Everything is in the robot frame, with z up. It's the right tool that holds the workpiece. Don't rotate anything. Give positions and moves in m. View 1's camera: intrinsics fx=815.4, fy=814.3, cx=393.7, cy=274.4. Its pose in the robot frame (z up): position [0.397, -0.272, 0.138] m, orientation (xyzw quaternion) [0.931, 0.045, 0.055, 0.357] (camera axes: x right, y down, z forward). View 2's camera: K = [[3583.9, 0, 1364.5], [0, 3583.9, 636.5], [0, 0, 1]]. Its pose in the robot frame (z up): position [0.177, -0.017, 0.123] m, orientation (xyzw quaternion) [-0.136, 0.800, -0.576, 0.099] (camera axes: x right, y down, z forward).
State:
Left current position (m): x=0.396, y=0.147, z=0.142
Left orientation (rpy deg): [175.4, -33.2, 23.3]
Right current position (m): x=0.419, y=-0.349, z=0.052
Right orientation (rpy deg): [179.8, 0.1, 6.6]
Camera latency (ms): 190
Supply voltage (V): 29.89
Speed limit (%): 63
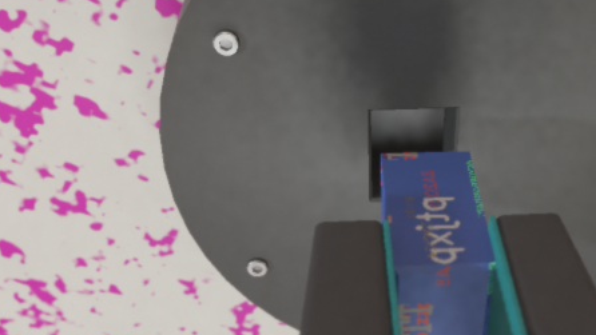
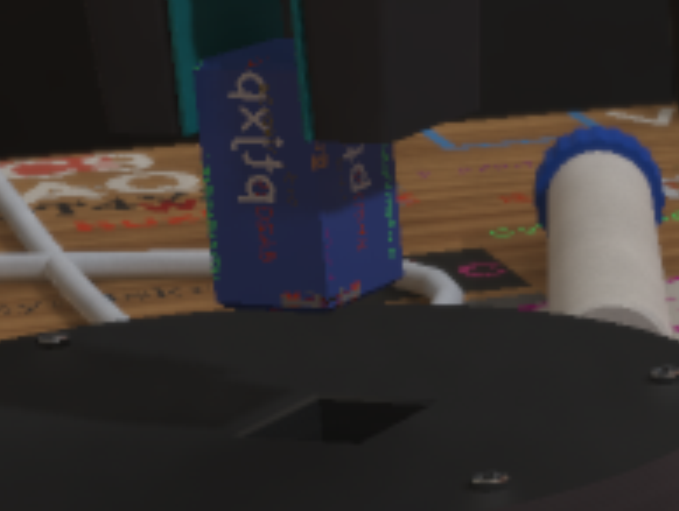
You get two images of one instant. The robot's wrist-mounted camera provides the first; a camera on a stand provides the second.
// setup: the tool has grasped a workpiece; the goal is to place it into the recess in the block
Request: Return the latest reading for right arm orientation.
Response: [179.8, 0.1, 6.6]
